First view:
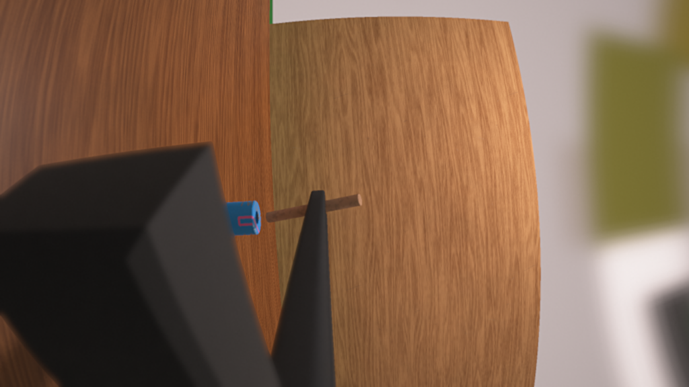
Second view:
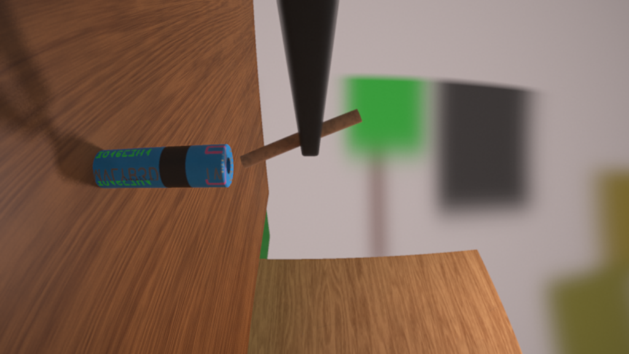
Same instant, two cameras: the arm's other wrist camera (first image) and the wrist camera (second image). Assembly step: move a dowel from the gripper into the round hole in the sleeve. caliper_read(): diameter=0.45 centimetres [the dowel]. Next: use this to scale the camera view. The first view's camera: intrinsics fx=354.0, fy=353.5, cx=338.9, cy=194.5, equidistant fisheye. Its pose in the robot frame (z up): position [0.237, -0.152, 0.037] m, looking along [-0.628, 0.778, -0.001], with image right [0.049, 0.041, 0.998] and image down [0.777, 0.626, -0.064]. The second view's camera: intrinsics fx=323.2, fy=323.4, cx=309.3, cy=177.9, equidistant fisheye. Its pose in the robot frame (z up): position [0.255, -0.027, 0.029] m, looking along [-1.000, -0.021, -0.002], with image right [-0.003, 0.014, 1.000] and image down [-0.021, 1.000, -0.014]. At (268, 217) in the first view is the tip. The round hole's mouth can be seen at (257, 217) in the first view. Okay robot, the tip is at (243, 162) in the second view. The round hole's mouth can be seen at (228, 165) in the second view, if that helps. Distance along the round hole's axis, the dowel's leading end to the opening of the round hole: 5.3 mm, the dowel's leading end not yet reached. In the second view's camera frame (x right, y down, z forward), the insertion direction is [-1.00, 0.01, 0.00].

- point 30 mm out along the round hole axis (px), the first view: (327, 213)
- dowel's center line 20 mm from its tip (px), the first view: (311, 209)
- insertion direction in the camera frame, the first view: [-1.00, 0.06, 0.00]
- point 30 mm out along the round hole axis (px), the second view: (319, 164)
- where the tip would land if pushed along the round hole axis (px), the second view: (227, 162)
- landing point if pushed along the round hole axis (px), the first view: (256, 218)
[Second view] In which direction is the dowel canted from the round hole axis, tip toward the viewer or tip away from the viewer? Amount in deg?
5° away
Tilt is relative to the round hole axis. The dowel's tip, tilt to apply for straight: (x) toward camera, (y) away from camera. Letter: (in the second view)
x
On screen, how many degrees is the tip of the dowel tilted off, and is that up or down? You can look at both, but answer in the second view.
21°, down
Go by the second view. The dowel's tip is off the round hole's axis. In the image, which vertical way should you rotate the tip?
Up
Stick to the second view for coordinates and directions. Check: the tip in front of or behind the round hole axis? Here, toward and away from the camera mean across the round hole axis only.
in front
